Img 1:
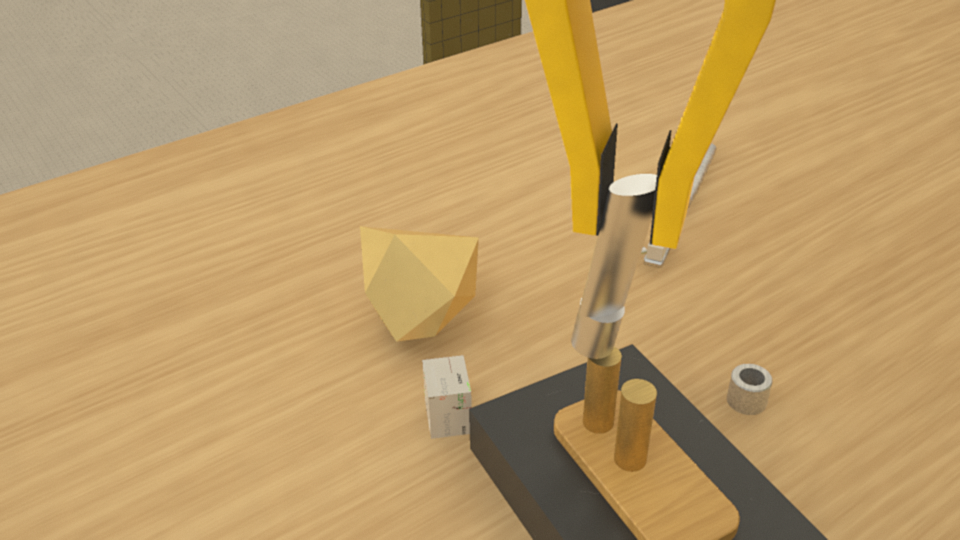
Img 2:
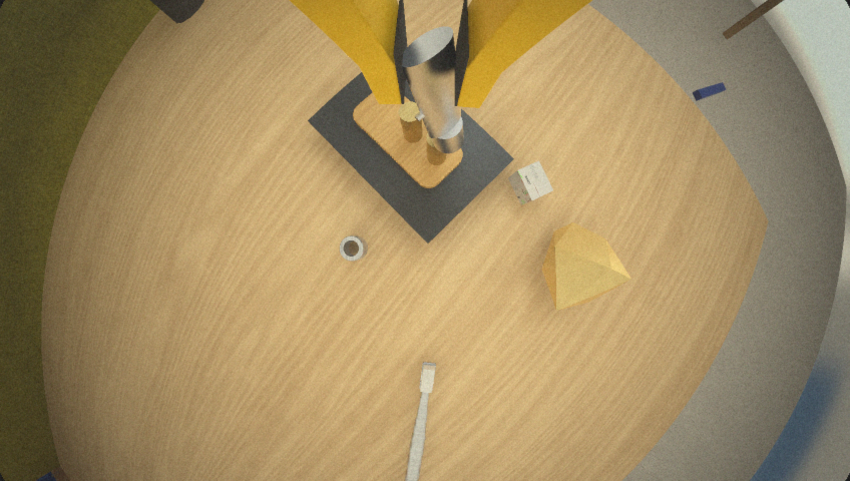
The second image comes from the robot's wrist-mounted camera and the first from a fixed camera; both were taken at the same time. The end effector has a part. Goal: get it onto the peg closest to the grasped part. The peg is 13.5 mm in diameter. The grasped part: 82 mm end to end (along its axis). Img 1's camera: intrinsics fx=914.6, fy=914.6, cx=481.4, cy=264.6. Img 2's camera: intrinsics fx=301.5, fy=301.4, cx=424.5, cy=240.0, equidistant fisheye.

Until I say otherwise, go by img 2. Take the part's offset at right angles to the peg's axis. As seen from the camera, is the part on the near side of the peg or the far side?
near
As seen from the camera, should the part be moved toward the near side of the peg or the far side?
far
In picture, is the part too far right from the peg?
Yes
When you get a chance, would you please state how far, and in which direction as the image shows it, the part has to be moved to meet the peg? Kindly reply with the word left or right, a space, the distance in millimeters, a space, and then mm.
left 6.0 mm
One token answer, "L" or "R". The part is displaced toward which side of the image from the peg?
R
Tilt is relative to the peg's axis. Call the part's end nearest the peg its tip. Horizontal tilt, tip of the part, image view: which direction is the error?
Right
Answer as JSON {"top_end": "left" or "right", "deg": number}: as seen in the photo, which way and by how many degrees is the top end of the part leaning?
{"top_end": "left", "deg": 9}
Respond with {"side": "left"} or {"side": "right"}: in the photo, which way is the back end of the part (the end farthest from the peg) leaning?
{"side": "left"}
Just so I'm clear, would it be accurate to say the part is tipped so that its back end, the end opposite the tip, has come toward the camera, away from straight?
No
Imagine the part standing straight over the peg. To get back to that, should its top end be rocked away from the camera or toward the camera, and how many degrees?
Toward the camera, 2 degrees.
